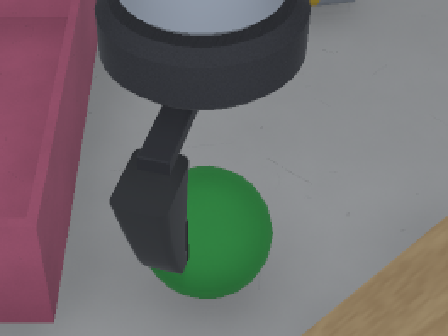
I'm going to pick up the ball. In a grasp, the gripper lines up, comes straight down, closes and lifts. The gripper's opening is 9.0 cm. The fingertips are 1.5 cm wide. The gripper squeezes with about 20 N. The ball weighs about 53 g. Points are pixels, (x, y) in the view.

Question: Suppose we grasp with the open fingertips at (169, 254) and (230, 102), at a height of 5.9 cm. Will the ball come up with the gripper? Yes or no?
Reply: No
